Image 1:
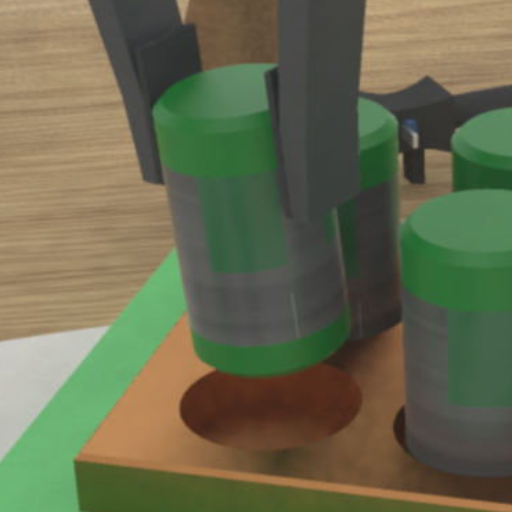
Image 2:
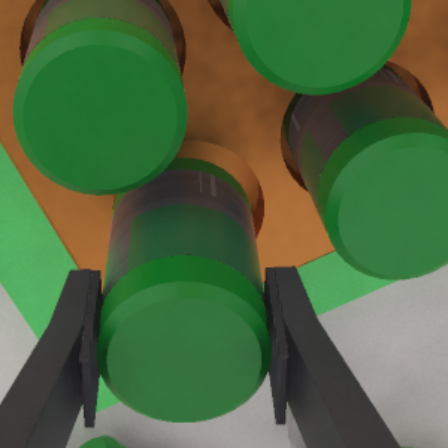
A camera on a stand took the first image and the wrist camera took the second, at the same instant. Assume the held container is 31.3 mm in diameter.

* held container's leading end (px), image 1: (273, 342)
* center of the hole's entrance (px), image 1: (270, 401)
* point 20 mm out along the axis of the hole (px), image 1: (264, 311)
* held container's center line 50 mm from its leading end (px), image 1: (237, 106)
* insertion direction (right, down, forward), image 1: [0.05, 0.91, 0.41]
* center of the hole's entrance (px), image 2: (188, 212)
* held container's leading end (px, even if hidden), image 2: (182, 216)
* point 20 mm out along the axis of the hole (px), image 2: (195, 251)
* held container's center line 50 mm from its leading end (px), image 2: (184, 350)
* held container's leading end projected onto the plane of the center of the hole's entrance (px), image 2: (179, 196)
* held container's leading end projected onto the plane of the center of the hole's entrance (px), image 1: (276, 390)
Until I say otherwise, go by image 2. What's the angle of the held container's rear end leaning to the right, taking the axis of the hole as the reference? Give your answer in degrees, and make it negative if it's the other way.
-4
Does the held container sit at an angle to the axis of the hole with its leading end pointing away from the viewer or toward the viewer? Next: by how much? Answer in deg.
toward, 3°
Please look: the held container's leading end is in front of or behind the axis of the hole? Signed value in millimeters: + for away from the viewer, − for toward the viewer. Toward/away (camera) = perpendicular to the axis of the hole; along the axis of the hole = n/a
-4.3
